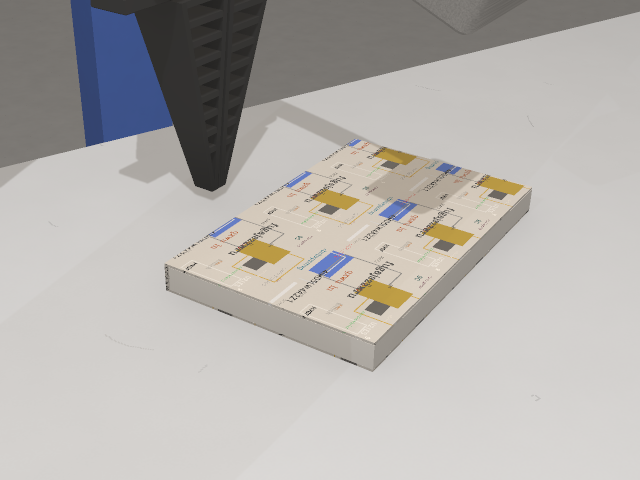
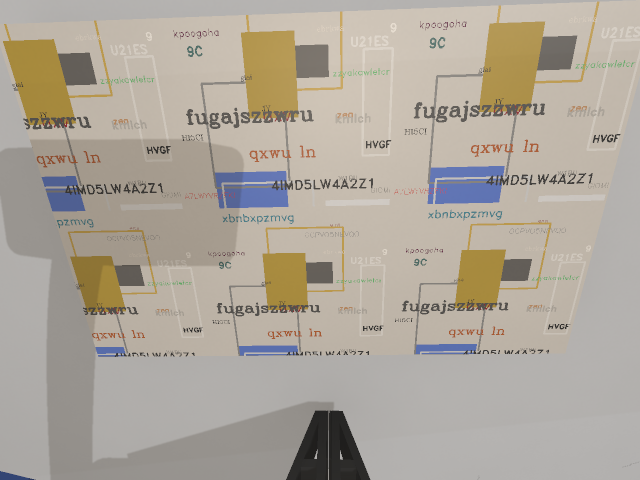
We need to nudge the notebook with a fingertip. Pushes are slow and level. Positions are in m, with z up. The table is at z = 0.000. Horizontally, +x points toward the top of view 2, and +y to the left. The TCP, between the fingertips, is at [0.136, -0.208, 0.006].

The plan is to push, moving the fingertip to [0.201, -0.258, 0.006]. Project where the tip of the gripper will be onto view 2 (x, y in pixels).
[516, 251]

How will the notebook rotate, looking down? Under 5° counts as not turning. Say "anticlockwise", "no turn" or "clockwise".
anticlockwise
